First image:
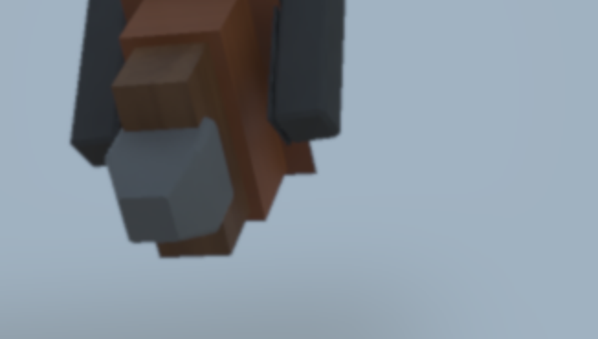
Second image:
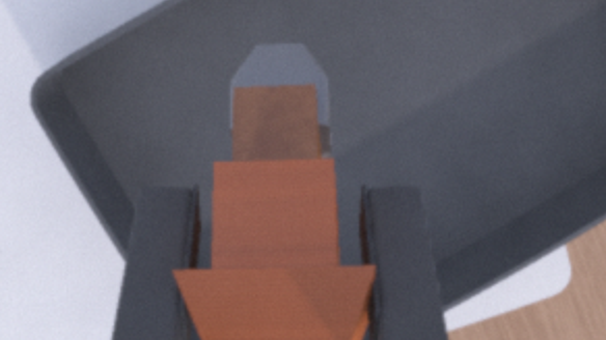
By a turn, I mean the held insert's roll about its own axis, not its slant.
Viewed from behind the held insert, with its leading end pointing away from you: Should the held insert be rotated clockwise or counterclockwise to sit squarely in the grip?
Clockwise

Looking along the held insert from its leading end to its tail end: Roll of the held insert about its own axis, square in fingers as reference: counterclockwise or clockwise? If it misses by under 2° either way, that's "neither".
Clockwise

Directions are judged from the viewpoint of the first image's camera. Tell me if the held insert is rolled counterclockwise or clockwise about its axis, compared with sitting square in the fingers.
Clockwise

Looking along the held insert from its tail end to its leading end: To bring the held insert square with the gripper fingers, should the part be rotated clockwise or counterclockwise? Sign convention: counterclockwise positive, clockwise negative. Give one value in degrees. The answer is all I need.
-4

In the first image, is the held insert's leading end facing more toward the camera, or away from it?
Toward
